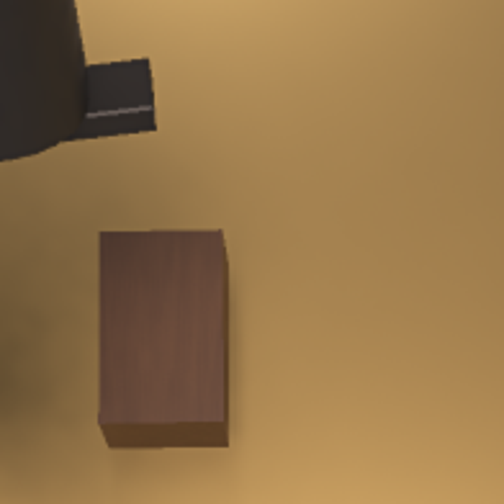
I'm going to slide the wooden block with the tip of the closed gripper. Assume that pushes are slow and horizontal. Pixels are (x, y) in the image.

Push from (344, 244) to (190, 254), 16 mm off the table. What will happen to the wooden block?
It slides, and turns counterclockwise by about 30° (seen from above).
